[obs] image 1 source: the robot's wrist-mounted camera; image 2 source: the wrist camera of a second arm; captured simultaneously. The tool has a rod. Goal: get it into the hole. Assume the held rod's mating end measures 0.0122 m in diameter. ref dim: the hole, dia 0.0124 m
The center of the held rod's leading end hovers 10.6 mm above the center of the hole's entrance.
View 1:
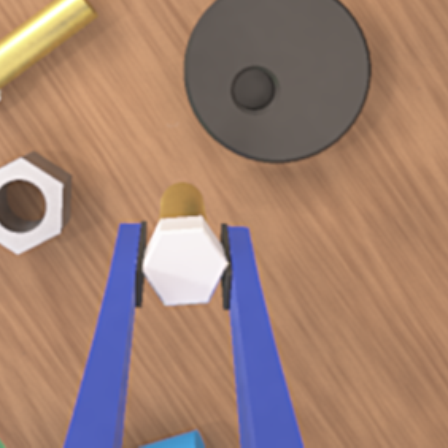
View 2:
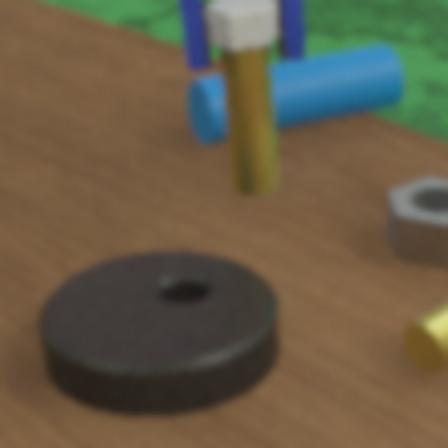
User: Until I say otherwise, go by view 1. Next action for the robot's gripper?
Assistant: Tilt the rod's rear end 2° left, pivoting on its tip. Shift the rod 21.6 mm right and 31.5 mm up in the image. Then slide it straight in.

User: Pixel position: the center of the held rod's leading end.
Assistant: (182, 203)

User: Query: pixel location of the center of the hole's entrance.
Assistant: (255, 90)

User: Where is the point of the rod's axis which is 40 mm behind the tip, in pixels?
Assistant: (183, 252)

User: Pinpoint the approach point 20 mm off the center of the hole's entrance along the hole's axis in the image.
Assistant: (262, 95)

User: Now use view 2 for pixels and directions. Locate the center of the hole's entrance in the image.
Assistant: (183, 288)

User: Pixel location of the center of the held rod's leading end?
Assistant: (255, 185)

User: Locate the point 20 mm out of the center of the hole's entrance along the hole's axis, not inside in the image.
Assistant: (179, 213)

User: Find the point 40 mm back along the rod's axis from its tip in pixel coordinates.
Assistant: (244, 37)

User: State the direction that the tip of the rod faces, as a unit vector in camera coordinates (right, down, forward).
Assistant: [0.07, 0.80, 0.59]

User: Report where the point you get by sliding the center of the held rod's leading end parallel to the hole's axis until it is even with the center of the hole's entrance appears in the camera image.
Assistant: (256, 222)

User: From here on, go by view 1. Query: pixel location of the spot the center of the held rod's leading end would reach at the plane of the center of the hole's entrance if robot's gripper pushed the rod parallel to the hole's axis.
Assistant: (183, 194)
